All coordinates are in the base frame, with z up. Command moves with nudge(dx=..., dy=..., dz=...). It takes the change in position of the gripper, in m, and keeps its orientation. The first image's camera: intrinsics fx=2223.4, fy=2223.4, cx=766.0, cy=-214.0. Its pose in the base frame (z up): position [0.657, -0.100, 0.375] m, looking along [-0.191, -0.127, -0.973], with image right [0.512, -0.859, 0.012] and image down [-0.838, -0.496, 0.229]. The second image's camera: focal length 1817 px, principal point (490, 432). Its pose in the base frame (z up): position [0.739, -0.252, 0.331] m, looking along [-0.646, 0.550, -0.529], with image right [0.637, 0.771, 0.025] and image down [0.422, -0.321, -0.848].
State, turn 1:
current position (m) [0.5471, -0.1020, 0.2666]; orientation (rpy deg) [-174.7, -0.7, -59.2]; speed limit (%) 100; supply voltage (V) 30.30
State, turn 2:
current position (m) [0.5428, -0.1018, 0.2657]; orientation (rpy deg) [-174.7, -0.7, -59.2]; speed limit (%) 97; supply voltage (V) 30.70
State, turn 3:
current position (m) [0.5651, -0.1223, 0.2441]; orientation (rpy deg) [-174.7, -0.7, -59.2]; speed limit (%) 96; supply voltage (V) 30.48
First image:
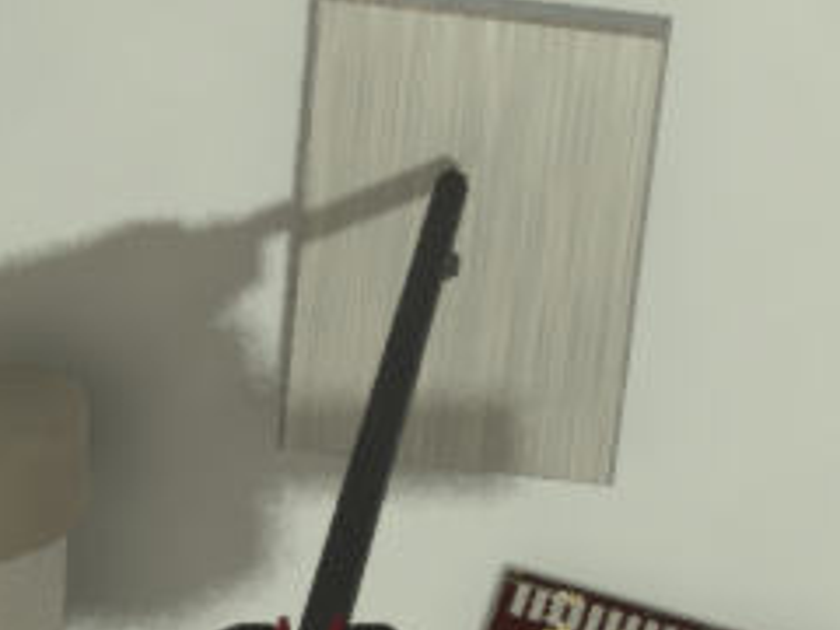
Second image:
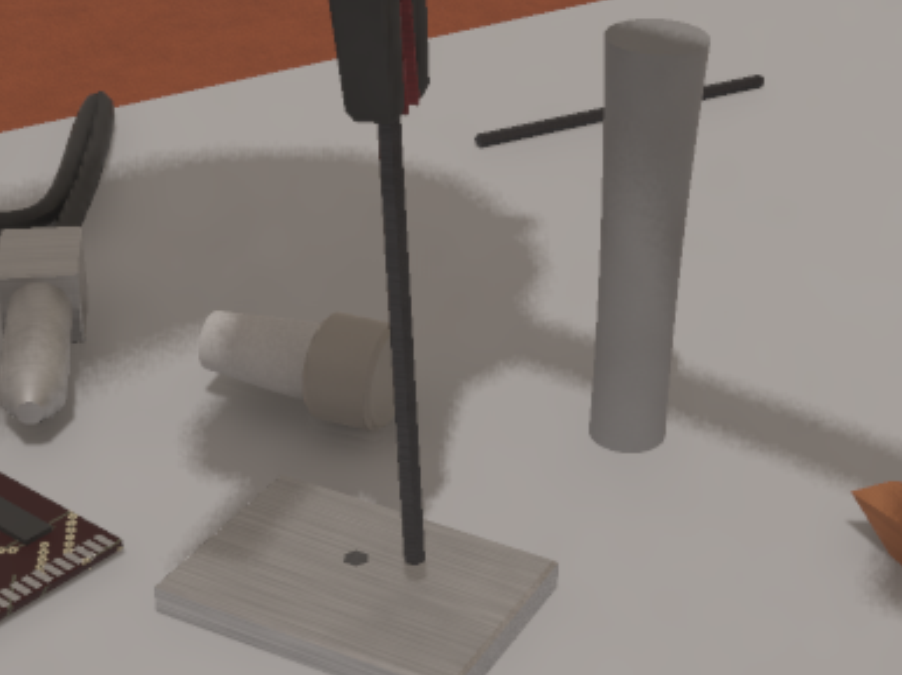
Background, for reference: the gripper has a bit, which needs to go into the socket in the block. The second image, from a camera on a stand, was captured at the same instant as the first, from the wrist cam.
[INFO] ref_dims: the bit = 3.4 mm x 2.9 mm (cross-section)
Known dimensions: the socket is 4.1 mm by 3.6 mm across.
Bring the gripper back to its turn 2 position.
nudge(dx=-0.0223, dy=0.0205, dz=0.0216)
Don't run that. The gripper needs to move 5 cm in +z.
nudge(dx=0.0000, dy=0.0000, dz=0.0500)
